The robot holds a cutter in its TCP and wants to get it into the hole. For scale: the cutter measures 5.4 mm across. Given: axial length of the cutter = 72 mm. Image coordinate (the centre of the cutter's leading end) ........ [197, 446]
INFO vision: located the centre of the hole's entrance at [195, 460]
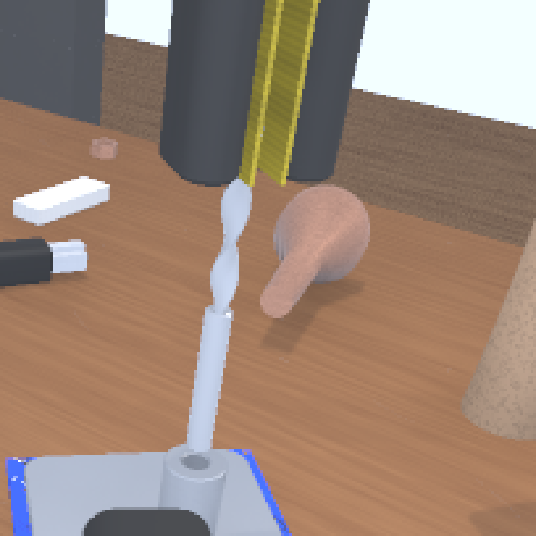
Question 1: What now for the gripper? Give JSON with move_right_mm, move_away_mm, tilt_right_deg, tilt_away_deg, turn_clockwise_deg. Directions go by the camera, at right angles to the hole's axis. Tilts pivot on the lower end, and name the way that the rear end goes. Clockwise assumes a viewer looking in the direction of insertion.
{"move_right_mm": 0.0, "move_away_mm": 0.0, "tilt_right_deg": 0, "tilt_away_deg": 1, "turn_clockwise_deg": 0}
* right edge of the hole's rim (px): [209, 462]
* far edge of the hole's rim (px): [197, 453]
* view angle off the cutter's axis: 56 degrees
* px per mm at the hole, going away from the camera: 2.6
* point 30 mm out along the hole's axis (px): [214, 337]
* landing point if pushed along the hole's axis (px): [195, 460]
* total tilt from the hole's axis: 1 degree
